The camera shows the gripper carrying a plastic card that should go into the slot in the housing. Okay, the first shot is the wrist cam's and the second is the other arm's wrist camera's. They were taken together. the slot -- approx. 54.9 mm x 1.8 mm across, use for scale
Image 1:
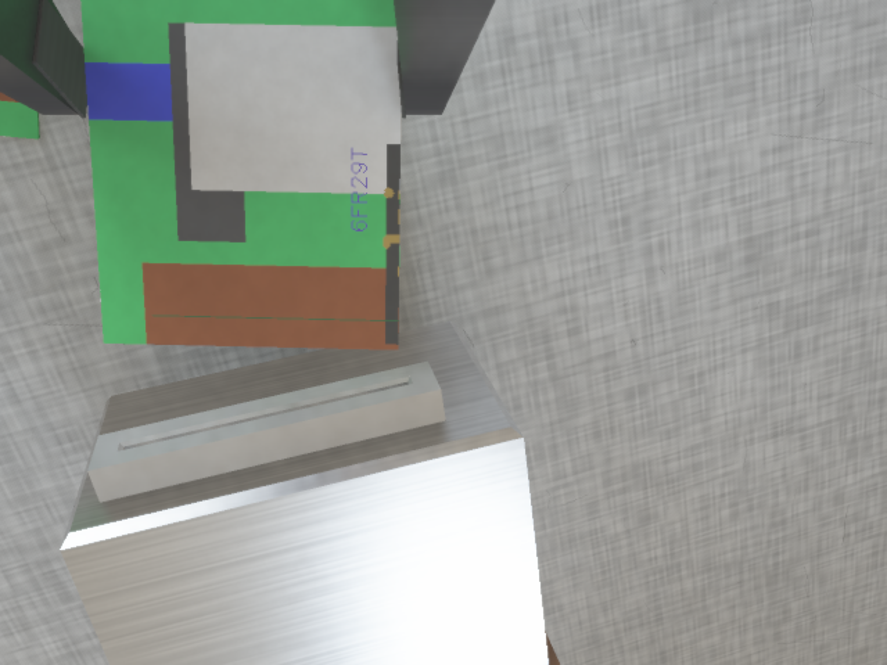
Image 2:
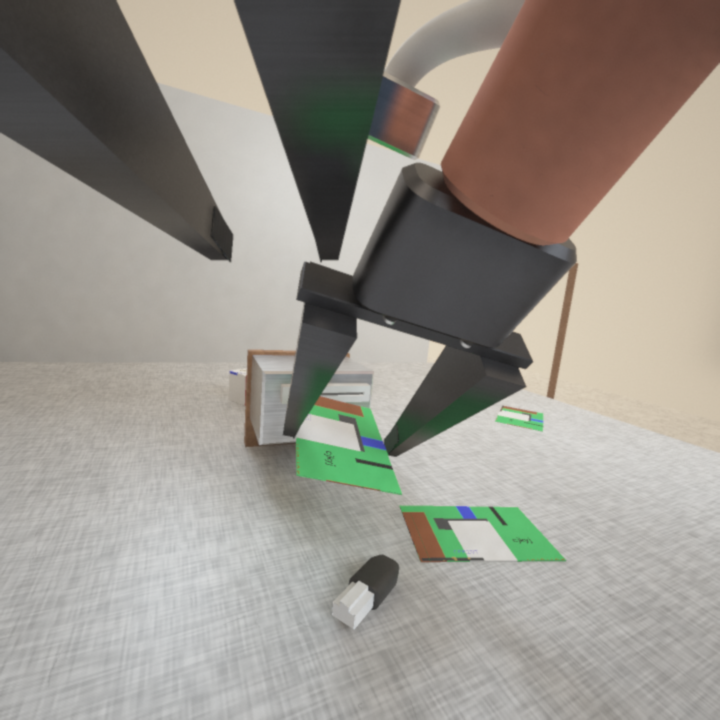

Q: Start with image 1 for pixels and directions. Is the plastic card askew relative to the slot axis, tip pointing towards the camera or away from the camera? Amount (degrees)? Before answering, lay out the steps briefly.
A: If it were straight, the plastic card would be seen about 66° from end-on
It's seen about 77° from end-on
Its rear end leans 77 - 66 = 11° away from the camera, so its tip points towards the camera
Answer: towards, 11°

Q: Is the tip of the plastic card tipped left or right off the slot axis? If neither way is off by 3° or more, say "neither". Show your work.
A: Tip at [251, 346]
50 mm back along its center line: [243, 61]
If it were straight, that would be at [176, 65]
The difference has a component of 68.2 px right
At about 6.23 px/mm, that's 68.2 / 6.23 = 10.9 mm
Its rear end leans asin(10.9 / 50) = 13° that way, so its tip points left
Answer: left

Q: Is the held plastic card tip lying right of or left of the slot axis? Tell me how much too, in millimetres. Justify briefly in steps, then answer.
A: Tip at [251, 346], slot at [268, 412]
Gap along the axis ≈ 14.4 mm
Pushed straight in, it lands at [269, 412]
Its miss has a component of 0.4 px right
Scale that way ≈ 5.37 px/mm
Offset = 0.4 / 5.37 = 0.1 mm
Answer: right, 0.1 mm

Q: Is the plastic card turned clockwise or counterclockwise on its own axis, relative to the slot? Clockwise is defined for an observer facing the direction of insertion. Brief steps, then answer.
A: Across its tip, its midline runs from [112, 343] to [390, 349]
Matched to the slot, that would run from [102, 350] to [389, 342]
So it's rolled about 12° clockwise
Answer: clockwise
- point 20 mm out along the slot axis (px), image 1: [243, 318]
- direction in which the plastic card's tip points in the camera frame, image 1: [-0.02, 0.98, 0.21]
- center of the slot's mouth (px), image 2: [328, 394]
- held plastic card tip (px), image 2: [334, 400]
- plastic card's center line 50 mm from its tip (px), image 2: [342, 442]
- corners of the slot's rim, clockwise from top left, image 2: [291, 394], [362, 392], [362, 394], [291, 396]
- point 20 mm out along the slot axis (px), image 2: [337, 402]
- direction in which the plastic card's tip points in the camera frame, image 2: [-0.17, -0.38, 0.91]
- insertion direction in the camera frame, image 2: [-0.39, -0.19, 0.90]
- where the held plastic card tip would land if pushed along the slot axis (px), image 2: [328, 394]

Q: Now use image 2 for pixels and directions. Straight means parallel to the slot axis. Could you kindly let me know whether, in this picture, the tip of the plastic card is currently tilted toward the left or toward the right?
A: The tip is tilted toward the right.

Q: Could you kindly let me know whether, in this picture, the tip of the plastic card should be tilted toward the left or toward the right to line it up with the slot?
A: The tip should be tilted toward the left.
